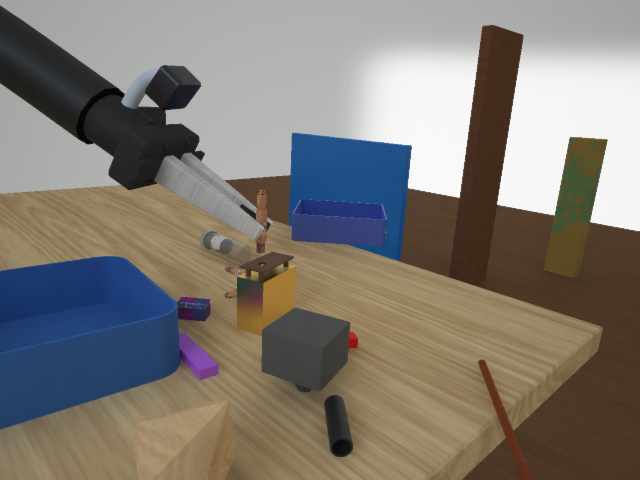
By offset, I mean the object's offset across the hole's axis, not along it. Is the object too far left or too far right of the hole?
left
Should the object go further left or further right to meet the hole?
right
